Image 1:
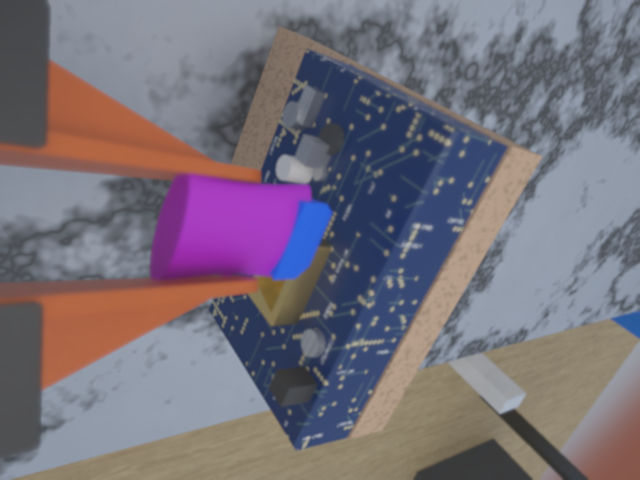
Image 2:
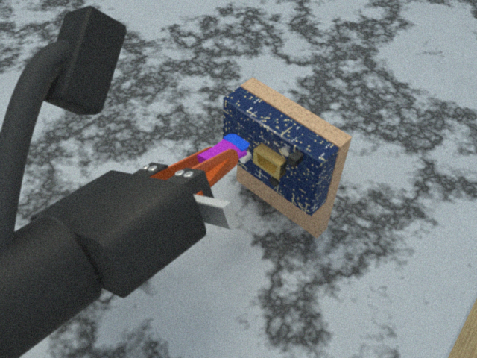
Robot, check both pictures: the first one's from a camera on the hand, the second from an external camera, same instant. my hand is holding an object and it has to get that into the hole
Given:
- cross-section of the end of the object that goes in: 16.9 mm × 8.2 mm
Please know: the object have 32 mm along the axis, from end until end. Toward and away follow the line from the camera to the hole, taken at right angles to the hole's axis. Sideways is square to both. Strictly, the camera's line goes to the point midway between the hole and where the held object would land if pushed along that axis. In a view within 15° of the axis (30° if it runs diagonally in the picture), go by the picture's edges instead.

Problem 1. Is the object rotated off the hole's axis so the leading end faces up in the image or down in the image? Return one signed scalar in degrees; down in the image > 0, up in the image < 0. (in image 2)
3
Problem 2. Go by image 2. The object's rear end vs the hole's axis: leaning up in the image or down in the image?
up
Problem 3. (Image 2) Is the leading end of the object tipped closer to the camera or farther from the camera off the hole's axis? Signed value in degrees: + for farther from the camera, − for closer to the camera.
5
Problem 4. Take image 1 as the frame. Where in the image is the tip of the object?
(311, 232)
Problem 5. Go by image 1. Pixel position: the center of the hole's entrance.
(275, 270)
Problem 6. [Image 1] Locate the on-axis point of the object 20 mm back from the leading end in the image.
(230, 230)
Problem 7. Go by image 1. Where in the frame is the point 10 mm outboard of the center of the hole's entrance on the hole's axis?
(239, 269)
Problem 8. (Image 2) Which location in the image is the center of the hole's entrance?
(266, 164)
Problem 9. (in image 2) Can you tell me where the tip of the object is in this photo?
(242, 142)
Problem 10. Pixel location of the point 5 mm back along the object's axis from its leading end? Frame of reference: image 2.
(236, 145)
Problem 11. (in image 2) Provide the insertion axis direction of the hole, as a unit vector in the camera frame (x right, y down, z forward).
[0.68, -0.55, 0.49]
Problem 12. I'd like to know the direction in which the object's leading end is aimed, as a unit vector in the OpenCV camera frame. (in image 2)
[0.67, -0.48, 0.57]
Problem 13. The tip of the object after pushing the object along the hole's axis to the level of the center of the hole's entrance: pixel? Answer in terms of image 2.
(247, 137)
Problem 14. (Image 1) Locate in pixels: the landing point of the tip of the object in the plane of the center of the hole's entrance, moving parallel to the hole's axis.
(331, 234)
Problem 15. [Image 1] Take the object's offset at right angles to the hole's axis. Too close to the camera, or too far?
Too close.
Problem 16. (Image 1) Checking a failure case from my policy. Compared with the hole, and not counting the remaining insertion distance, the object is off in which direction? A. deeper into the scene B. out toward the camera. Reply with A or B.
B
